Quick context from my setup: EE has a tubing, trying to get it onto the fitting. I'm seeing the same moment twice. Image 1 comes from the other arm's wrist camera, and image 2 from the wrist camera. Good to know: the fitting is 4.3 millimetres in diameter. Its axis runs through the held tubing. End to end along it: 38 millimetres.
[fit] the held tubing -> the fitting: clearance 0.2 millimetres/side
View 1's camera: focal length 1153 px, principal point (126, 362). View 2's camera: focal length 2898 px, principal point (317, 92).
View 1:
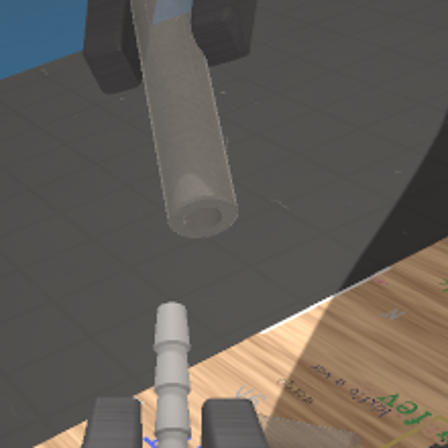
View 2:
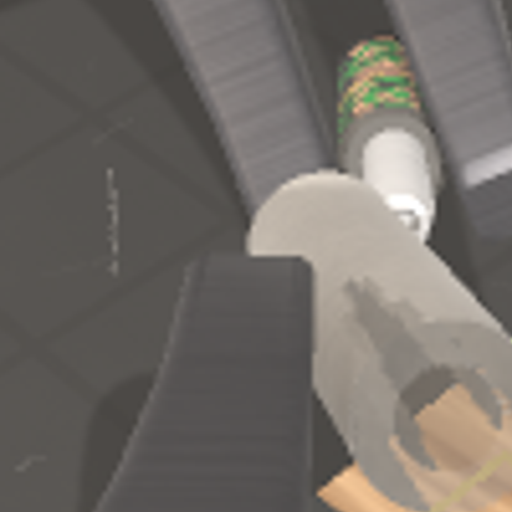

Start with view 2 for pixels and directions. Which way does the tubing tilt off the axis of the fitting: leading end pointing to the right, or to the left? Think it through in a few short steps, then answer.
Leading end at (324, 247)
30 mm back along its center line: (415, 373)
If it were straight, that would be at (321, 377)
The difference has a component of 93.7 px to the right
At about 21.89 px/mm, that's 93.7 / 21.89 = 4.3 mm
Its back end leans asin(4.3 / 30) = 8° that way, so its leading end points to the left
Answer: left
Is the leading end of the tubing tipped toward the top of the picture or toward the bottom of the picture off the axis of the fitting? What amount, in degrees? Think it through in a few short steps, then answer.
Leading end at (324, 247)
30 mm back along its center line: (415, 373)
If it were straight, that would be at (321, 377)
The difference has a component of 3.0 px toward the top of the picture
At about 21.35 px/mm, that's 3.0 / 21.35 = 0.1 mm
Its back end leans asin(0.1 / 30) = 0° that way
Answer: 0°
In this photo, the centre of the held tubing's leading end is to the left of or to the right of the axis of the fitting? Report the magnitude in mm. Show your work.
Leading end at (324, 247), fitting at (401, 224)
Gap along the axis ≈ 11.3 mm
Pushed straight on, it lands at (324, 210)
Its miss has a component of 76.7 px to the left
Scale that way ≈ 16.74 px/mm
Offset = 76.7 / 16.74 = 4.6 mm
Answer: left, 4.6 mm
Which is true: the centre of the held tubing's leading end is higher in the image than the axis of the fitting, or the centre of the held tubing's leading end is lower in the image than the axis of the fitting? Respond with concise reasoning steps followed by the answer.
Leading end at (324, 247), fitting at (401, 224)
Gap along the axis ≈ 11.3 mm
Pushed straight on, it lands at (324, 210)
Its miss has a component of 13.7 px toward the top of the picture
Scale that way ≈ 16.45 px/mm
Offset = 13.7 / 16.45 = 0.8 mm
Answer: higher
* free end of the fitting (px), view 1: (171, 309)
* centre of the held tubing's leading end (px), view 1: (203, 218)
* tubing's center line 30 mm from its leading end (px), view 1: (169, 39)
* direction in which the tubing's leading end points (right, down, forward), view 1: [0.12, 0.87, -0.48]
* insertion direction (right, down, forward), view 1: [-0.01, 0.90, -0.44]
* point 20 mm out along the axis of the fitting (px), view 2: (410, 295)
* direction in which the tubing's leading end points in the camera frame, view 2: [-0.14, -0.14, 0.98]
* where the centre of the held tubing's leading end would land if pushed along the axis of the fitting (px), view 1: (205, 299)
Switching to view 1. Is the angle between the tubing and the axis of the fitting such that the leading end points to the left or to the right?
right
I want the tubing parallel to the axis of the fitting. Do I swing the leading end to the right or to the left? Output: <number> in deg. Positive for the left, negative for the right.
8
